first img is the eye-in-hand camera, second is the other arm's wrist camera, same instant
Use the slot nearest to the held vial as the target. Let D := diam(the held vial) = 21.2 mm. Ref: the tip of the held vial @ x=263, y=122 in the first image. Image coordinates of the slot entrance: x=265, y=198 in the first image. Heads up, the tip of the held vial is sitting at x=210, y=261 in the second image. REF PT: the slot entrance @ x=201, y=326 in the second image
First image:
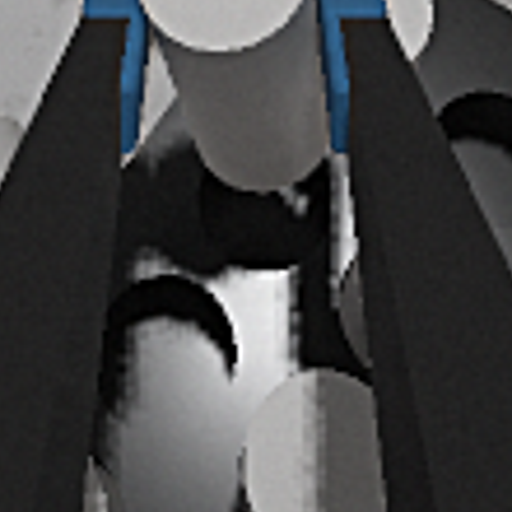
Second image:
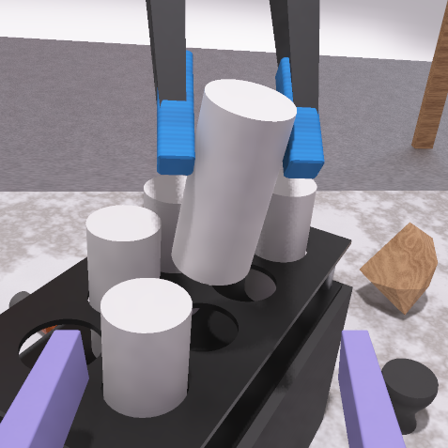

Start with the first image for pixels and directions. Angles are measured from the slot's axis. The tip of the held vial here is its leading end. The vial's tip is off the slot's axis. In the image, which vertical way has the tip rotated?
Down
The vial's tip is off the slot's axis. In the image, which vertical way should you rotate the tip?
Up
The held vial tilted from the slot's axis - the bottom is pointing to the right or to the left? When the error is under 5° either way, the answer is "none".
right
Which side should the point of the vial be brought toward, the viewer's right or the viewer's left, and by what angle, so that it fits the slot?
The viewer's left, 7°
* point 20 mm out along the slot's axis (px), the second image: x=205, y=270
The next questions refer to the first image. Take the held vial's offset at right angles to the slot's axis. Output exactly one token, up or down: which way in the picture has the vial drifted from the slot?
up
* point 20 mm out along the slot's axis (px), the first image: x=267, y=165
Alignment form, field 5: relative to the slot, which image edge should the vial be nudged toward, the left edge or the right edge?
Right edge
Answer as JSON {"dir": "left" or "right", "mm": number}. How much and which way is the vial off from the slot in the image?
{"dir": "left", "mm": 1}
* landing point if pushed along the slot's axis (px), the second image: x=204, y=336
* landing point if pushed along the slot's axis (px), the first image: x=260, y=169
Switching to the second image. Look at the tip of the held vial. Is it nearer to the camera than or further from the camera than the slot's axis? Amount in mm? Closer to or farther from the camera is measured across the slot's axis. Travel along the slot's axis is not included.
nearer, 5 mm
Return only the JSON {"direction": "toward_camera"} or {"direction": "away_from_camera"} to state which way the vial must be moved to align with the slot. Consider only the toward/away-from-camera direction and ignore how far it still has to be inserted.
{"direction": "away_from_camera"}
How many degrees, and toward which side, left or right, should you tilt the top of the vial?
8 degrees, left
